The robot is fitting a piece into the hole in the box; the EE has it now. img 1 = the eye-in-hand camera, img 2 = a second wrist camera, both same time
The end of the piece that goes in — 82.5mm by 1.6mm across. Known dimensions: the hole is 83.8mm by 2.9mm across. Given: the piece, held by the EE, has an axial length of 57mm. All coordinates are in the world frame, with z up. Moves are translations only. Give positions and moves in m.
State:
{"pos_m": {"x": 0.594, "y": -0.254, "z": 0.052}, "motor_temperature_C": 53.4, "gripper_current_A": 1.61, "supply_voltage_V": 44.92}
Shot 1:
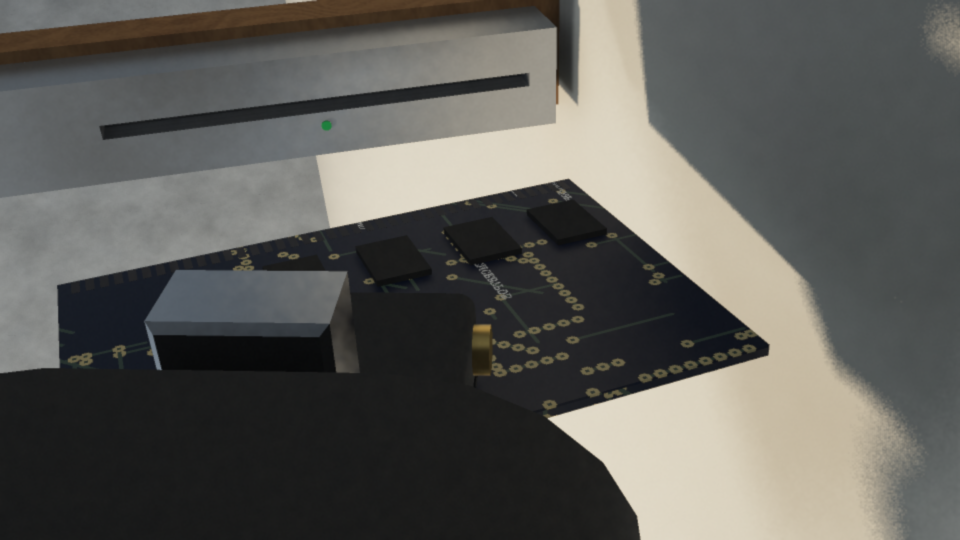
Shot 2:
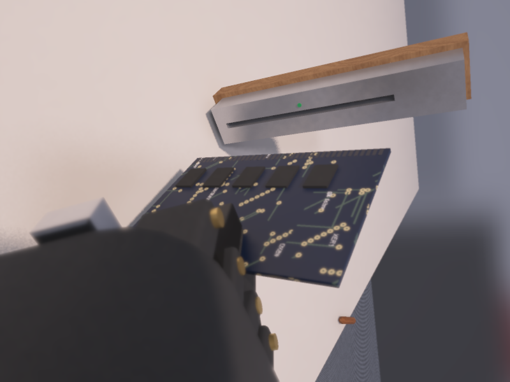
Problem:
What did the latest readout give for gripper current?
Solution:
1.61 A
